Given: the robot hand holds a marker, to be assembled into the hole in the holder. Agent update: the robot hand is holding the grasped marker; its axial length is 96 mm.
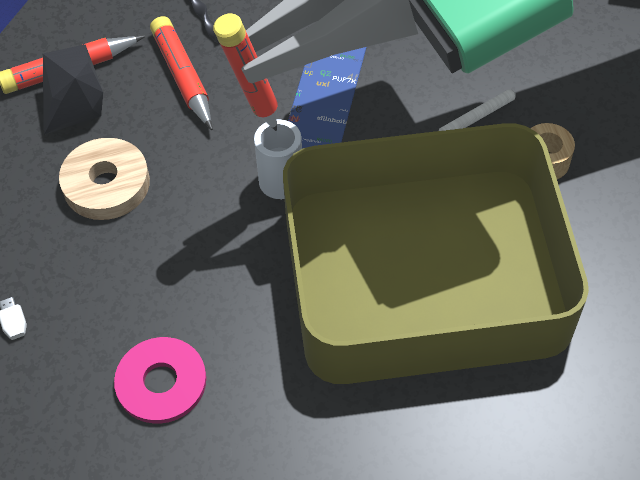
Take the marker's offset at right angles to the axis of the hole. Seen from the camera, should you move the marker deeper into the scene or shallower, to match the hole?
Deeper
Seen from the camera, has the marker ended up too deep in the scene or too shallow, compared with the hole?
Too shallow
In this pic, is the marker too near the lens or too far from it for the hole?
Too near
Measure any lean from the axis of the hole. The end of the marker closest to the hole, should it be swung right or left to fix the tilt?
It should be swung left.
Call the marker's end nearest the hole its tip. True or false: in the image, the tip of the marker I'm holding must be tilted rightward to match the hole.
False
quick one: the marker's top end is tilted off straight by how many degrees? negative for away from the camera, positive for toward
+4°
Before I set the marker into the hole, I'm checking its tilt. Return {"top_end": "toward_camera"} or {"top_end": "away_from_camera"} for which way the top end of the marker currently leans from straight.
{"top_end": "toward_camera"}
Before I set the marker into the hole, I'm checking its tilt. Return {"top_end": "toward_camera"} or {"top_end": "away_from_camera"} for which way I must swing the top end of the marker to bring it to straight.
{"top_end": "away_from_camera"}
